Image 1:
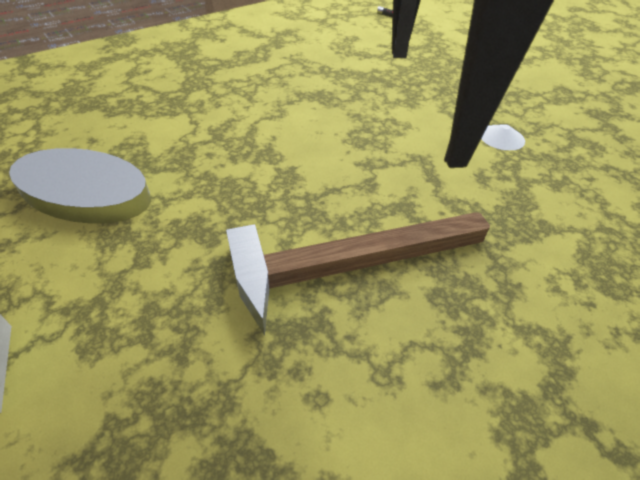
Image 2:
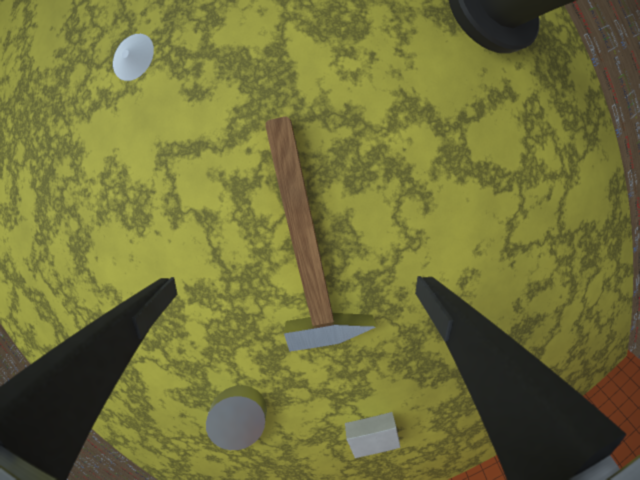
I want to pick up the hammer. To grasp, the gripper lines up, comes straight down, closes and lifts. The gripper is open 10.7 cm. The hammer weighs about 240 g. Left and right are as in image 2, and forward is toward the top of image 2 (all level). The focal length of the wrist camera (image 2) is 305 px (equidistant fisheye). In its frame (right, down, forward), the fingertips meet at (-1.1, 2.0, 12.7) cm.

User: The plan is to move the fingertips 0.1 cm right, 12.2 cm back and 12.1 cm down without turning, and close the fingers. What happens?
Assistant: A finger catches its edge, and pushes it aside.

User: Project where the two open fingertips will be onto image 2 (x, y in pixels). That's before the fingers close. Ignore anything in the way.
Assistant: (252, 342) and (362, 342)

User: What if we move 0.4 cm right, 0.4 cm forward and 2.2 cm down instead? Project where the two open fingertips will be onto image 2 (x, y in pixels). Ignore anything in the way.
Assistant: (199, 260) and (412, 258)

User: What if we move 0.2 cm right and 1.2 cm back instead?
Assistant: (184, 309) and (416, 308)
